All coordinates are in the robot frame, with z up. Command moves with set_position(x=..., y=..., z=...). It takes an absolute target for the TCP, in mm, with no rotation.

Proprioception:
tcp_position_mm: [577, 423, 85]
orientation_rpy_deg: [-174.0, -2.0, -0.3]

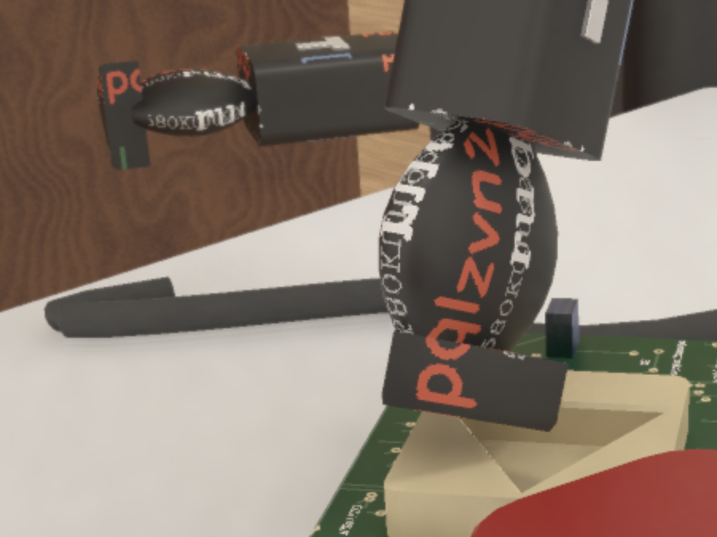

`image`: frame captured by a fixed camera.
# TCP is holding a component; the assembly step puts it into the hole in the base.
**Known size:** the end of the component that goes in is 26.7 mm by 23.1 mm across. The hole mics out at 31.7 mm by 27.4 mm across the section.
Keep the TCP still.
set_position(x=577, y=423, z=85)
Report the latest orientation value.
[-174.0, -2.0, -0.3]
